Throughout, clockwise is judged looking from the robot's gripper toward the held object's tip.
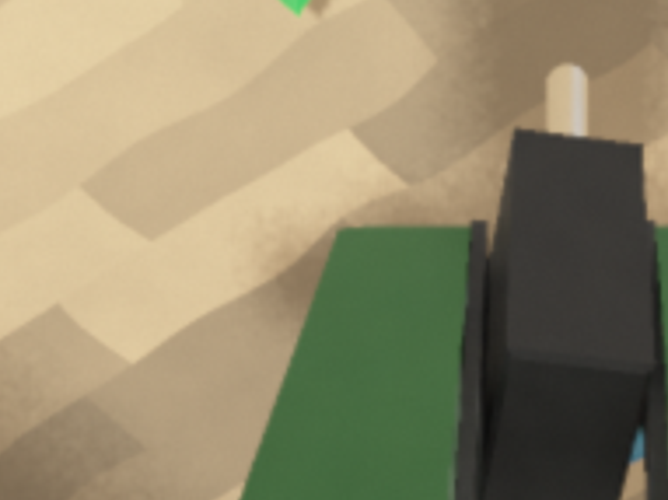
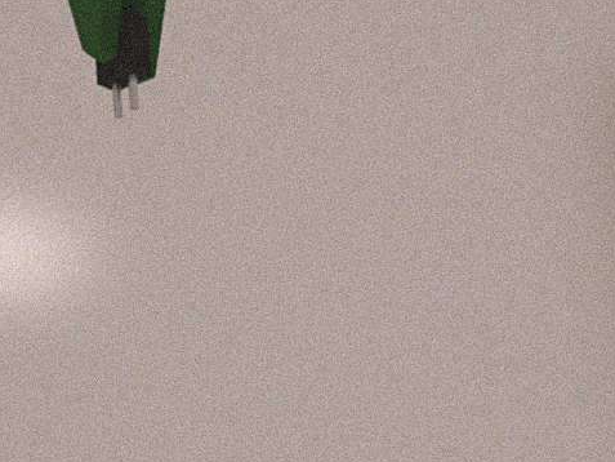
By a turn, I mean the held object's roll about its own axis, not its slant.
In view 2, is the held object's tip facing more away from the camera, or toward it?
Toward
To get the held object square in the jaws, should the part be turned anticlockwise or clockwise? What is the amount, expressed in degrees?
9° anticlockwise
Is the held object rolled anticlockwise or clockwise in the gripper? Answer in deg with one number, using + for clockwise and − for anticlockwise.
9
